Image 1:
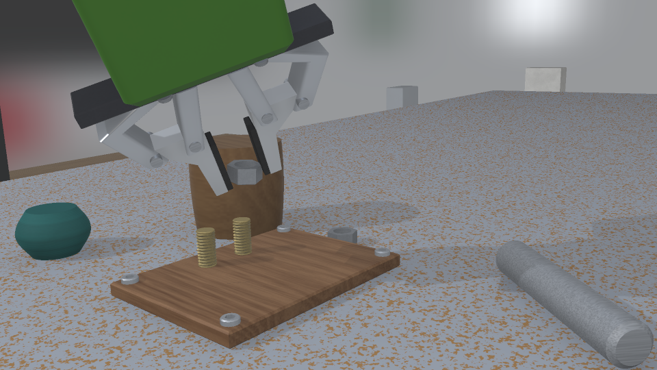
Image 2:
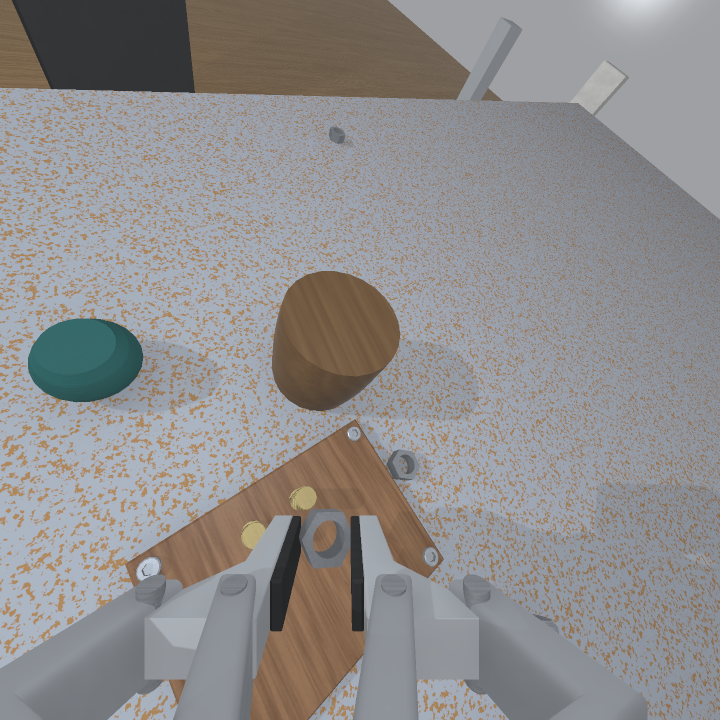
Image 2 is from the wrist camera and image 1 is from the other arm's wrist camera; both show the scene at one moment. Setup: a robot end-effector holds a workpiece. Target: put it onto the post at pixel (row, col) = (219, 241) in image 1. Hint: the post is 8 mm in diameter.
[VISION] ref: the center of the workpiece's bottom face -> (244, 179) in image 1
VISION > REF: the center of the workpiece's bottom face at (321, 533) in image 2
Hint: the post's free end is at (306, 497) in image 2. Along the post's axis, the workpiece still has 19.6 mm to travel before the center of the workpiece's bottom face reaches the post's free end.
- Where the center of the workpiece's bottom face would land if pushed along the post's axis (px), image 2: (307, 529)
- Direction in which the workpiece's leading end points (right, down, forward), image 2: [-0.36, 0.31, 0.88]

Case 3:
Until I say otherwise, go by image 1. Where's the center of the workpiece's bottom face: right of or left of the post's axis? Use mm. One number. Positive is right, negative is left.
2.2

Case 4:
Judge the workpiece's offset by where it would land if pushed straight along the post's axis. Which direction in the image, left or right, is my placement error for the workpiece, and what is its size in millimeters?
Right, 2.2 mm
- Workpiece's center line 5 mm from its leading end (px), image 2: (327, 537)
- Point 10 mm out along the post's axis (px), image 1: (240, 197)
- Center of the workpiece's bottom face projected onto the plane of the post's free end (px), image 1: (247, 225)

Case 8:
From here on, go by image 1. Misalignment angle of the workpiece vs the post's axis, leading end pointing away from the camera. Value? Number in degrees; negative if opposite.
7

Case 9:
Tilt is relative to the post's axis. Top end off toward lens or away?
toward
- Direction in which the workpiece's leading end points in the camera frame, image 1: [-0.06, 0.94, 0.33]
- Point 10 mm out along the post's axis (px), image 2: (312, 496)

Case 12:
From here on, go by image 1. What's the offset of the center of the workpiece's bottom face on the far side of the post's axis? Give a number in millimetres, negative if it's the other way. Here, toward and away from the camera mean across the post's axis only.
-9.8

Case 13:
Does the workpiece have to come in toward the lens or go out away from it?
out

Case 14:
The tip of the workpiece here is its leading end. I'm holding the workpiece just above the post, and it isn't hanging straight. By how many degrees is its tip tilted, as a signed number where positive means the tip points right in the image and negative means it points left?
-3°
